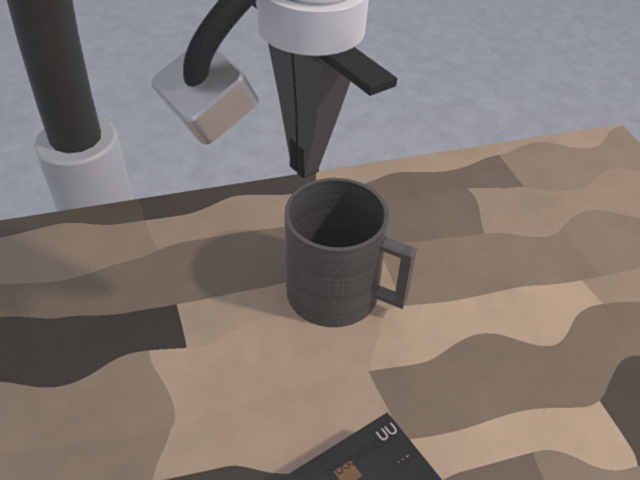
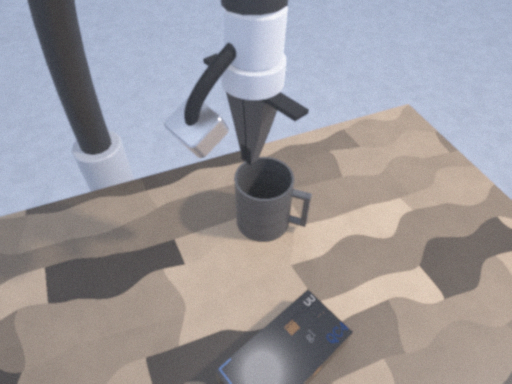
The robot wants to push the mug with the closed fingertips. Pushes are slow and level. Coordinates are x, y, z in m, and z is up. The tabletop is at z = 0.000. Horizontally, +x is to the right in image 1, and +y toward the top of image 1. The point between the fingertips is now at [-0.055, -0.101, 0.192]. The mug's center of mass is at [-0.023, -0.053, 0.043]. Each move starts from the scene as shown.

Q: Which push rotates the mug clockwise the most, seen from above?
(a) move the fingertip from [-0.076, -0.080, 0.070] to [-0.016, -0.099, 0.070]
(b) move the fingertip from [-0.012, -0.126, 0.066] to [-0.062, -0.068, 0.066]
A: (b)

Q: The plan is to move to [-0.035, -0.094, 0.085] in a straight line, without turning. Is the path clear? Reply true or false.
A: false
